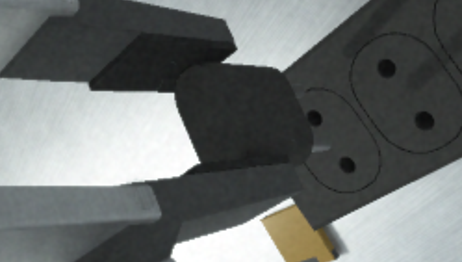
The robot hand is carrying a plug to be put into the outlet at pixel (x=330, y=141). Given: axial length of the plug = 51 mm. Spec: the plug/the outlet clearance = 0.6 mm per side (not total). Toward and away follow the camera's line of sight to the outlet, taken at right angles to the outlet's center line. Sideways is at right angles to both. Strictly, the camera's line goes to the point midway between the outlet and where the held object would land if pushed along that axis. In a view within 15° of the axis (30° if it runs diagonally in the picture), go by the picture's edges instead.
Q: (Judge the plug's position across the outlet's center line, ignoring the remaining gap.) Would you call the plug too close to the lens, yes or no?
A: Yes
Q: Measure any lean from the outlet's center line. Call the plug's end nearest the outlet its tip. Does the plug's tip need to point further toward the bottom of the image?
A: No
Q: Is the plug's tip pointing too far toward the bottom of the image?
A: Yes
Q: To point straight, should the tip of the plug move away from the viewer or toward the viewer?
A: toward
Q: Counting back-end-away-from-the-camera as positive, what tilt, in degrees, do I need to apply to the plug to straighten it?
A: 12 degrees
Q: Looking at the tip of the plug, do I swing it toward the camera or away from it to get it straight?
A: Toward
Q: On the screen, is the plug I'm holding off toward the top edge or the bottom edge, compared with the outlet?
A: top
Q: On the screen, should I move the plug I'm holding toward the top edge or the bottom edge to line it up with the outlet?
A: bottom
